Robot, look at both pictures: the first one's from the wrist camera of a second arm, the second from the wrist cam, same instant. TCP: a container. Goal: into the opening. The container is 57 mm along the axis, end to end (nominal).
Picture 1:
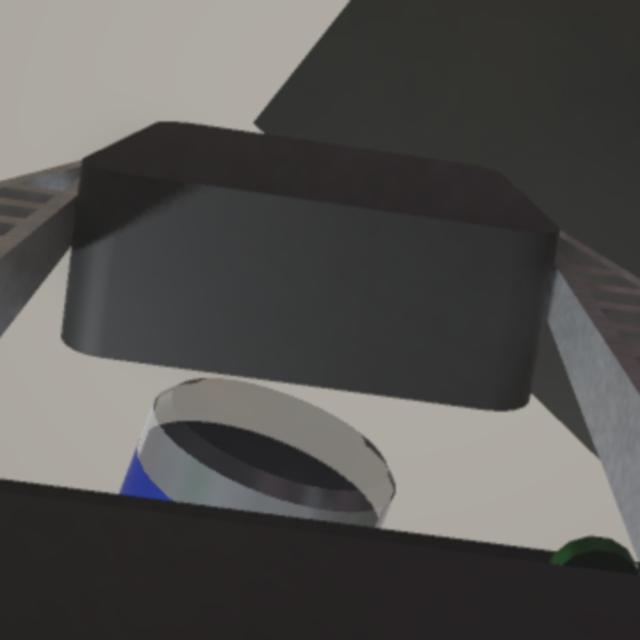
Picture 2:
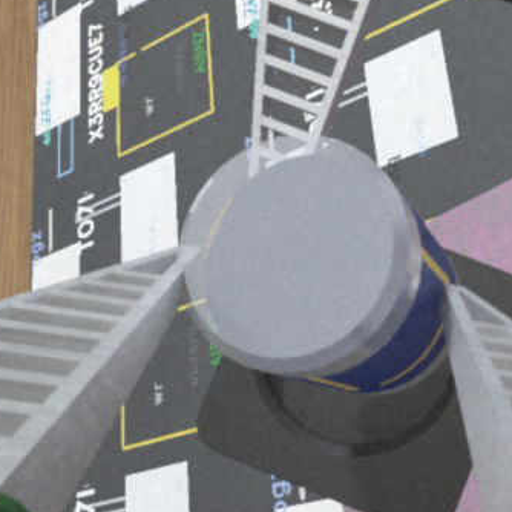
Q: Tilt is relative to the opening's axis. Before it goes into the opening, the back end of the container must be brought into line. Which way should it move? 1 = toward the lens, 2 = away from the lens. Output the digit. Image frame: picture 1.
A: 2
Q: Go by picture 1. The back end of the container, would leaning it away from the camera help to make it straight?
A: Yes
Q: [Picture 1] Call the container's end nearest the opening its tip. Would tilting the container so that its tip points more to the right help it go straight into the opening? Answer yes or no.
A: no
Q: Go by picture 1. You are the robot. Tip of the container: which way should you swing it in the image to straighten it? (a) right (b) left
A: b
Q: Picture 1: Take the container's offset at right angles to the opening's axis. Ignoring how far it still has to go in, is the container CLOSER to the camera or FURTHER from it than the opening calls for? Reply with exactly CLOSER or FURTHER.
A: CLOSER
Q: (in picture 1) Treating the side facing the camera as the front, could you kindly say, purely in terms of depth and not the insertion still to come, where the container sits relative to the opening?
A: In front of it
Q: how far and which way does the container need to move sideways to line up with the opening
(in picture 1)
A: 1.7 mm left
